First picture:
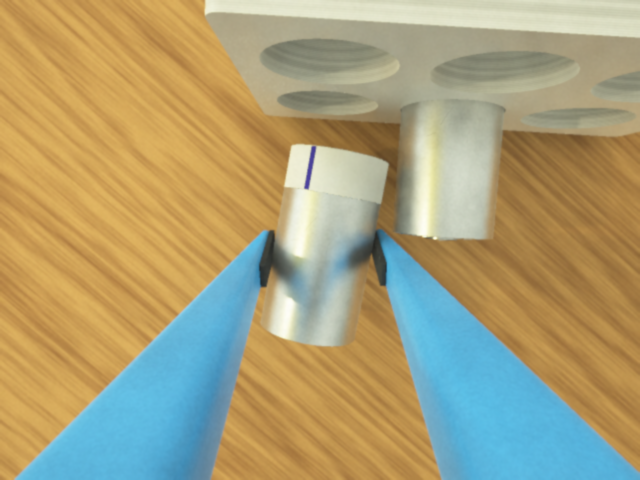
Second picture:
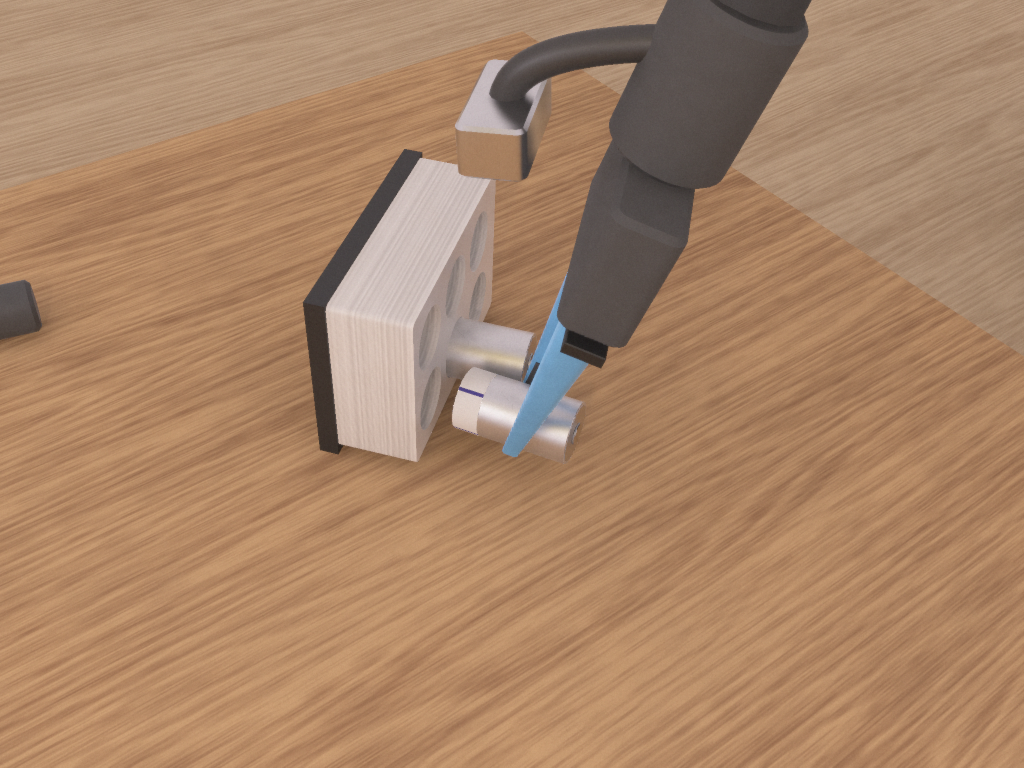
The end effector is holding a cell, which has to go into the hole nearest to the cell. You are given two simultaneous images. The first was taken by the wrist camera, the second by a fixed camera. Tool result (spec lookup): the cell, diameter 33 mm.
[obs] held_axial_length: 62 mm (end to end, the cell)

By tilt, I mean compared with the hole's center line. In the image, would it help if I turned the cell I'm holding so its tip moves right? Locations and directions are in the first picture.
No

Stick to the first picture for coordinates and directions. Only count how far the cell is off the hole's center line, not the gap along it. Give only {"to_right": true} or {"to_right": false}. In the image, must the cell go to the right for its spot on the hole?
{"to_right": false}

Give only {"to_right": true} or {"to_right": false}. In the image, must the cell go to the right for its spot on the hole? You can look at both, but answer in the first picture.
{"to_right": false}
